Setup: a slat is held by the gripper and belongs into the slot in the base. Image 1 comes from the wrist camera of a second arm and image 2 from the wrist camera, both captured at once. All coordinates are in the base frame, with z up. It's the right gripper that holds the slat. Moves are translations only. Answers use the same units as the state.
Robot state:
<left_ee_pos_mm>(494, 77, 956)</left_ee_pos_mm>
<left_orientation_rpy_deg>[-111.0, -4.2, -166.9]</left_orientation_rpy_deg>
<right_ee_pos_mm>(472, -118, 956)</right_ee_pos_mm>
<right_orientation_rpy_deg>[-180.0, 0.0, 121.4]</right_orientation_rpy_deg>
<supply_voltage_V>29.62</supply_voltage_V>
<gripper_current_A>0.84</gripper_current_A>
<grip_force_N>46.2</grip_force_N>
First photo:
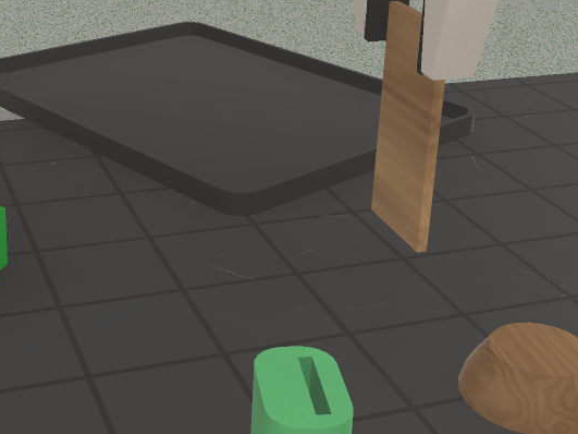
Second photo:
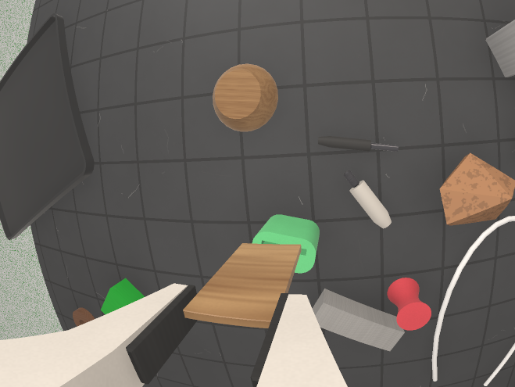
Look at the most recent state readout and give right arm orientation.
[-180.0, 0.0, 121.4]
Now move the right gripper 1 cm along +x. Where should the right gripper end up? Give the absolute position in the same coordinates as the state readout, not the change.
(482, -118, 956)
